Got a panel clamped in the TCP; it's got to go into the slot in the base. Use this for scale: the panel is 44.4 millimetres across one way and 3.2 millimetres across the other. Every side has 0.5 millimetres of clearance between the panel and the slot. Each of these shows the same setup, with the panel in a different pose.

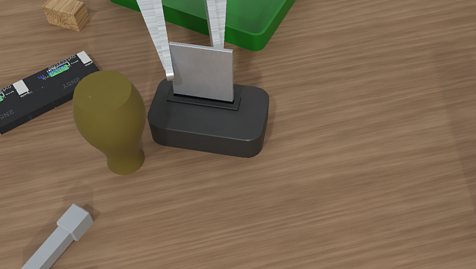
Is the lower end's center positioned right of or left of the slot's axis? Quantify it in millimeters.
0 mm
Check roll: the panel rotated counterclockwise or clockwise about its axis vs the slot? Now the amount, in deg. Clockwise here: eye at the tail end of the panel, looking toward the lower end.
2° clockwise
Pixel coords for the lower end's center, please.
(203, 96)
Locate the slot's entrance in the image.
(203, 97)
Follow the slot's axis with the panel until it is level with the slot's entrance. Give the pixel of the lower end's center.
(203, 98)

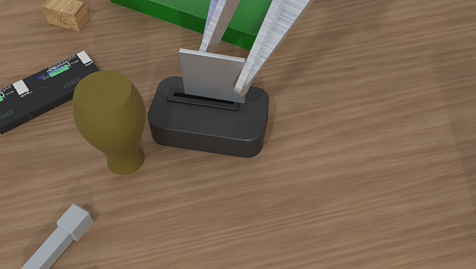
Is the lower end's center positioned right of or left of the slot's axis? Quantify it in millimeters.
8 mm right
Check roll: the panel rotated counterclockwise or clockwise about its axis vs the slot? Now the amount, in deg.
2° clockwise
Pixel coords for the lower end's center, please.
(214, 96)
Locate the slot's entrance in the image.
(203, 97)
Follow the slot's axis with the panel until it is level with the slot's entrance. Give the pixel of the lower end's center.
(215, 99)

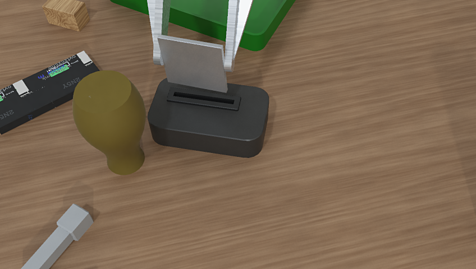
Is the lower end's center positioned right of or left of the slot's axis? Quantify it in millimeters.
4 mm left
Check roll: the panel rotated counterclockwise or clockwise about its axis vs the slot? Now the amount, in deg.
6° clockwise
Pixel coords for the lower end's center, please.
(197, 85)
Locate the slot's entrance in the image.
(203, 97)
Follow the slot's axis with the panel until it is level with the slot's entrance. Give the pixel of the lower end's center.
(198, 97)

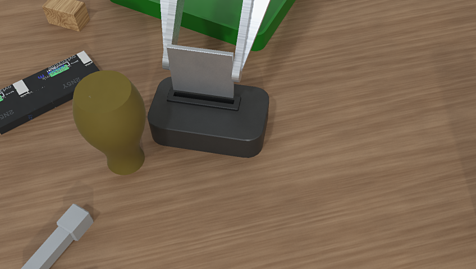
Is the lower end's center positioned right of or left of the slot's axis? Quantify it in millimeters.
0 mm
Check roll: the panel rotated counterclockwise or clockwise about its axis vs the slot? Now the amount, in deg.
0°
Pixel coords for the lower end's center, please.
(203, 92)
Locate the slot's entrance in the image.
(203, 97)
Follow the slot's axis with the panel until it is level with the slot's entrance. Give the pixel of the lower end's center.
(204, 97)

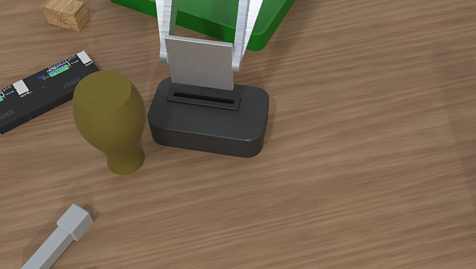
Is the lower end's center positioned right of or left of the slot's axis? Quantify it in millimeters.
0 mm
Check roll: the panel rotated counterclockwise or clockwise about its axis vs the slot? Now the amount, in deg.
0°
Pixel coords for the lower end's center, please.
(202, 84)
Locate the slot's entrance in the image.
(203, 97)
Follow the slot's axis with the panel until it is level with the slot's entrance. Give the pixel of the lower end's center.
(203, 97)

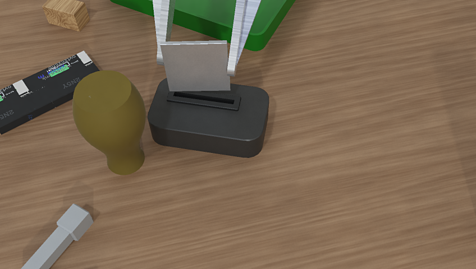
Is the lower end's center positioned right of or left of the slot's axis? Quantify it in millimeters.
2 mm left
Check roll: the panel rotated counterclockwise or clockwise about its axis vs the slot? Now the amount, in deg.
9° counterclockwise
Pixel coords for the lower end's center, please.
(200, 89)
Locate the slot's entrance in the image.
(203, 97)
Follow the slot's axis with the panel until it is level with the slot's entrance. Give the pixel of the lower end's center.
(200, 95)

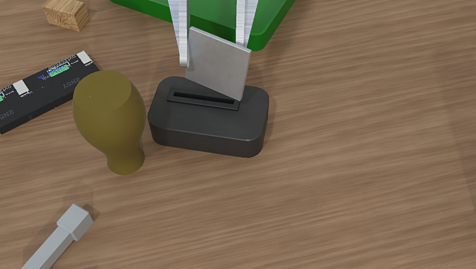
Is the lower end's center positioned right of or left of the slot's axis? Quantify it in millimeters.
7 mm right
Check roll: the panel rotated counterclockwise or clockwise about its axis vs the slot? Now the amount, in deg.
15° clockwise
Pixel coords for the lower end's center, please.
(213, 88)
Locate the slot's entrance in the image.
(203, 97)
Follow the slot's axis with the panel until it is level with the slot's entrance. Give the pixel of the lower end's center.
(213, 99)

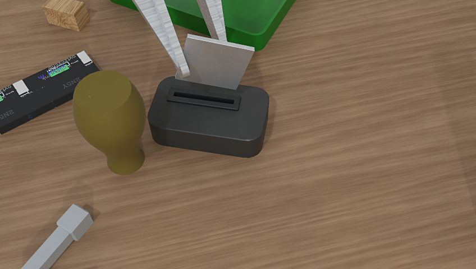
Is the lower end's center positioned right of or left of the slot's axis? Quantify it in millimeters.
3 mm right
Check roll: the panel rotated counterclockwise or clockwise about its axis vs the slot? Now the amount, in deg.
11° counterclockwise
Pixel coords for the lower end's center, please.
(205, 82)
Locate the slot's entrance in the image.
(203, 97)
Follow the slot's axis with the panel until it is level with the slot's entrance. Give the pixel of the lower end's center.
(207, 98)
